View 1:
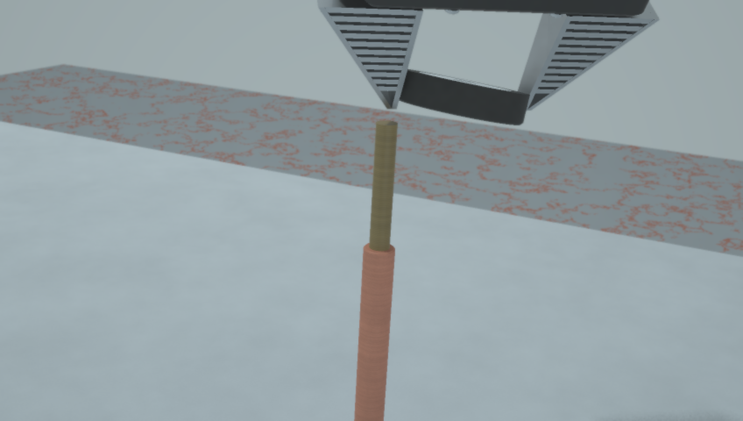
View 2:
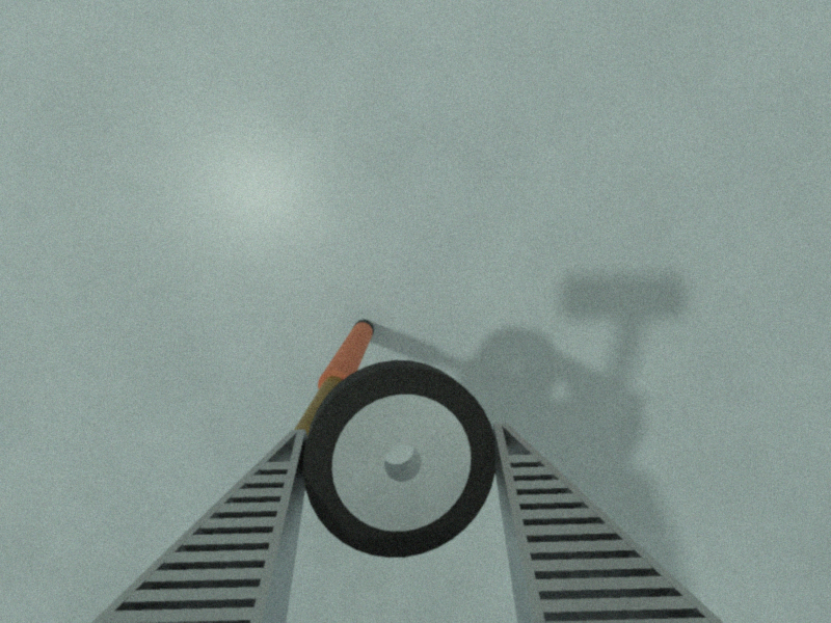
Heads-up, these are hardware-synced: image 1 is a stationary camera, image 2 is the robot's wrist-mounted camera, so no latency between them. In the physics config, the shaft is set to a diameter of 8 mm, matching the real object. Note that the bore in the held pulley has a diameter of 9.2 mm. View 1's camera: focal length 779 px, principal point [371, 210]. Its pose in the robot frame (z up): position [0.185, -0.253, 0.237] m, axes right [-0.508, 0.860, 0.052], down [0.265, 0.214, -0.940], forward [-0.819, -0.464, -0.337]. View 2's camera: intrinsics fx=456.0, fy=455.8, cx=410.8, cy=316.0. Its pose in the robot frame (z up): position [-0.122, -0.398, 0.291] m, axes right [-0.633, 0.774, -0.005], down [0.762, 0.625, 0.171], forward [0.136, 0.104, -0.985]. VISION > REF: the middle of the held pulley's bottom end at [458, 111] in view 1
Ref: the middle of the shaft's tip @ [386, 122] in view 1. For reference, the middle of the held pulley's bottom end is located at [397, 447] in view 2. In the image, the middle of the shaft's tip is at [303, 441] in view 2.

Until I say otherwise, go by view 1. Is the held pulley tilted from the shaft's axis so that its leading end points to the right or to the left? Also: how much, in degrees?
7.7 degrees left
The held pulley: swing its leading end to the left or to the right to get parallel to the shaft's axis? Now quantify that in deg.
7.7 degrees right
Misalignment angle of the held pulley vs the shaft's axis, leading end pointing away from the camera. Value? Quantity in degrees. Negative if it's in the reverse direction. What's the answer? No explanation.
-8.1
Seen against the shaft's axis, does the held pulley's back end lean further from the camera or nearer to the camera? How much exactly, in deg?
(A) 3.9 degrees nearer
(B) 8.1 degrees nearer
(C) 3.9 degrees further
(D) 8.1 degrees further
D
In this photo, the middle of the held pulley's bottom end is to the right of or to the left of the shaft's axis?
right
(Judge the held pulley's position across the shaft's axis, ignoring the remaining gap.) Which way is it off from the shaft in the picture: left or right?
Right
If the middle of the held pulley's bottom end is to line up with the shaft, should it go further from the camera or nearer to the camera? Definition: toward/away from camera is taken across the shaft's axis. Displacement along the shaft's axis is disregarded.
nearer
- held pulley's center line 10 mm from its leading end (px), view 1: [464, 84]
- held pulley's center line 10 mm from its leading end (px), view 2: [402, 461]
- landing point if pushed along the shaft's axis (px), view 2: [397, 440]
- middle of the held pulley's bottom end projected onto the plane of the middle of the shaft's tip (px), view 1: [457, 123]
